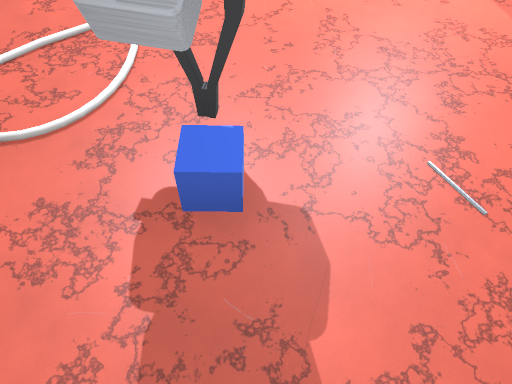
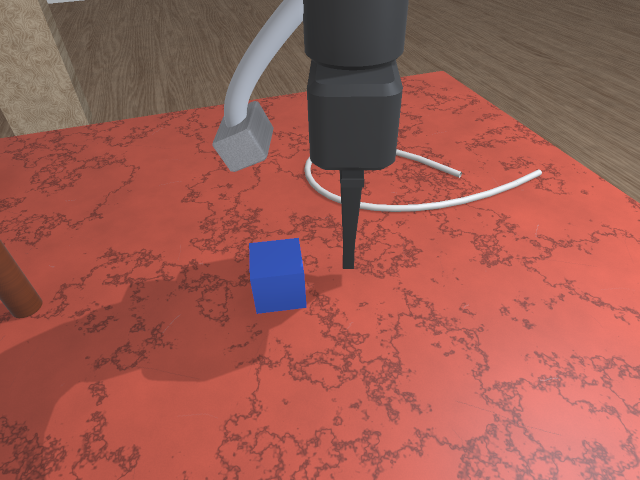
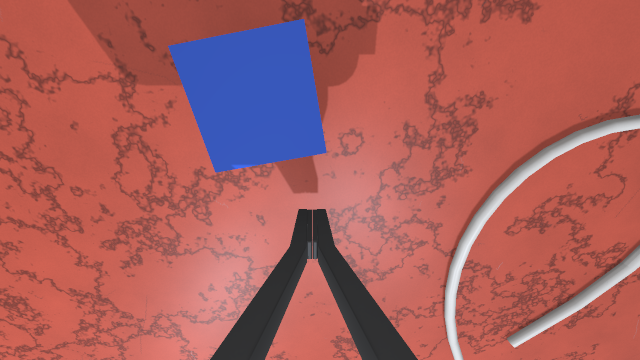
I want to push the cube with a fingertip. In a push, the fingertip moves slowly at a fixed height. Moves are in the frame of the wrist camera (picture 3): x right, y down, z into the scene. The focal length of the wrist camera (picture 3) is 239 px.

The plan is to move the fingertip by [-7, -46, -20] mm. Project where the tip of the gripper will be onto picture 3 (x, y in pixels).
[294, 111]

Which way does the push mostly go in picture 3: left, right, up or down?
up

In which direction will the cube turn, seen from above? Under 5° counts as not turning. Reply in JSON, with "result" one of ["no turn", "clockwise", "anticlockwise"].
{"result": "anticlockwise"}
